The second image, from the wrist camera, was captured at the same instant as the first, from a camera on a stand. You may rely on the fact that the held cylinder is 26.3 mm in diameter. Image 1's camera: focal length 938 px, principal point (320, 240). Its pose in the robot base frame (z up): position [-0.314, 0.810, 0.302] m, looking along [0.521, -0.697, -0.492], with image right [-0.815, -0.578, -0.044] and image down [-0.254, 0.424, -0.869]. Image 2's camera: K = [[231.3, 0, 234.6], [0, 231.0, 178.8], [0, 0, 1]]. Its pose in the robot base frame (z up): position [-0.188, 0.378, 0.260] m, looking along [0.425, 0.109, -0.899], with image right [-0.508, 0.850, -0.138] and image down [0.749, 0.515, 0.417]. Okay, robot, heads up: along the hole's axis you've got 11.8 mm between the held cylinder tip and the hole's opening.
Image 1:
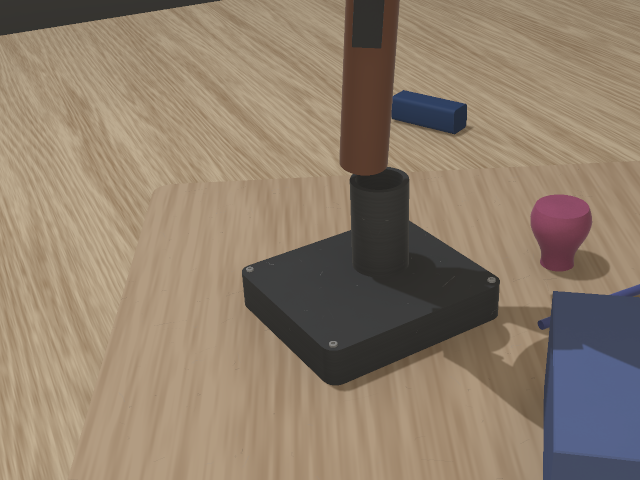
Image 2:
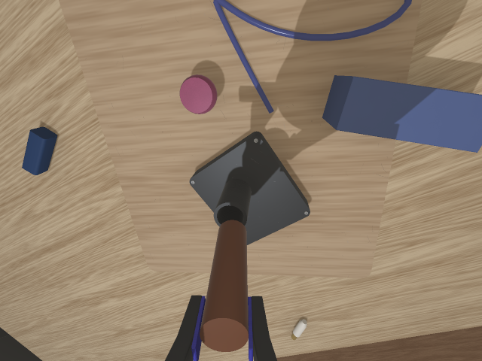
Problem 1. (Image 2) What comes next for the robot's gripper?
Tilt the held cylinder's rear end 5° to the left and 5° further from the camera, pivoting on its tip. Shift the held cylinder 5.5 mm to the left and 7.4 mm nearer to the camera. Then guide it straight in.
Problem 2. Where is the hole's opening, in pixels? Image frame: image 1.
(379, 179)
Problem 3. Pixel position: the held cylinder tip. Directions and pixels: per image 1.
(363, 162)
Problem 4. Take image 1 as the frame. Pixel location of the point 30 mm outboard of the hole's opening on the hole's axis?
(378, 128)
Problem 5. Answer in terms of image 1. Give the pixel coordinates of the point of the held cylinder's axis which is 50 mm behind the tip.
(368, 78)
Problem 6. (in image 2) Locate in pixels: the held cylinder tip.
(232, 232)
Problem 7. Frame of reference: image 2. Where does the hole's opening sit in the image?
(230, 217)
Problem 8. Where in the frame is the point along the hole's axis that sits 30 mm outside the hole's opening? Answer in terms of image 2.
(224, 237)
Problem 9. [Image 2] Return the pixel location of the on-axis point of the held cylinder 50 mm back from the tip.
(229, 271)
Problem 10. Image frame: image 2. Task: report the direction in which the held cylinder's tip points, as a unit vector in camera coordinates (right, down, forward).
[0.04, -0.35, 0.94]
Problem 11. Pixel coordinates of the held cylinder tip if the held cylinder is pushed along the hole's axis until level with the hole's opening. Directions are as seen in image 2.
(234, 224)
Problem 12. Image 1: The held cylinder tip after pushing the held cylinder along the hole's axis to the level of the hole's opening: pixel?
(363, 182)
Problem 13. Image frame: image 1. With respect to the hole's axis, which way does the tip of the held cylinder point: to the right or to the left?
Left
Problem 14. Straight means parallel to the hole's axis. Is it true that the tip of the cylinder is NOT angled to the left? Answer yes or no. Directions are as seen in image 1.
no
